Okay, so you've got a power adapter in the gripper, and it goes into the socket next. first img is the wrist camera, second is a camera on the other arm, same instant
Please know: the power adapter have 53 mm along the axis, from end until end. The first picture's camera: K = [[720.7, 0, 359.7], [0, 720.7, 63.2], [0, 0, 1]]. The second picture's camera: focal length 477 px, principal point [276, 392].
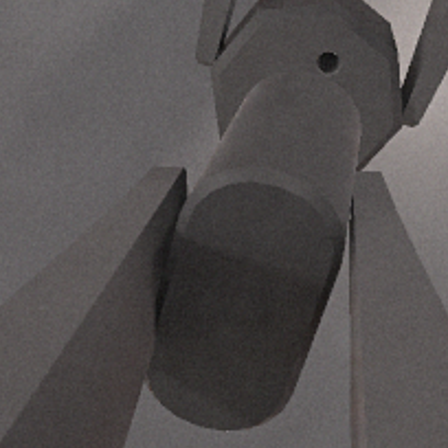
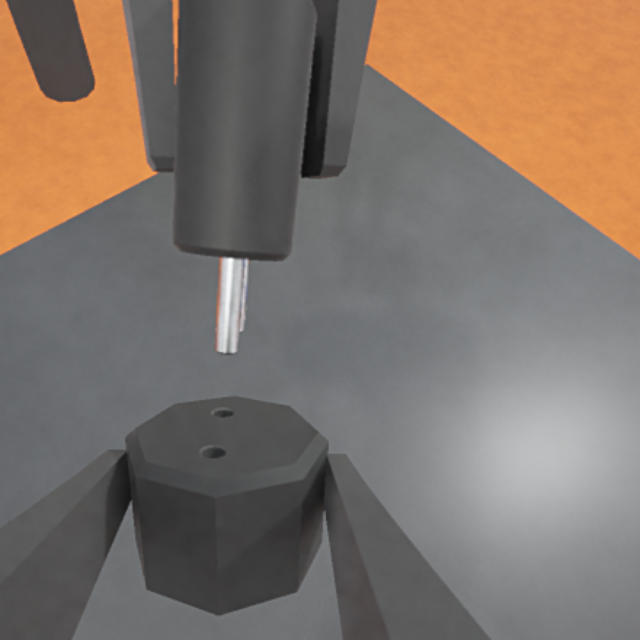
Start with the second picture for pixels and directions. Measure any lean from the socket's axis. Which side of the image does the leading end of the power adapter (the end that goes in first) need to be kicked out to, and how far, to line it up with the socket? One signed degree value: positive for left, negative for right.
-4°
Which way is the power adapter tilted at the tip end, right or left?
Left
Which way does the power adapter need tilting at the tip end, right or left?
Right
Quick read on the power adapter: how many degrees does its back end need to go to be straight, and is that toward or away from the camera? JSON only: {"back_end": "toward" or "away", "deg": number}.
{"back_end": "toward", "deg": 2}
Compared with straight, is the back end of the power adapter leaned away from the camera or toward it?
Away from the camera
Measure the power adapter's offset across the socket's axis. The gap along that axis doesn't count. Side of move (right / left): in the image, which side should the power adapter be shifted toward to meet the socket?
Left
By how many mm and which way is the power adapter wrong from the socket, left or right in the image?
2.8 mm right
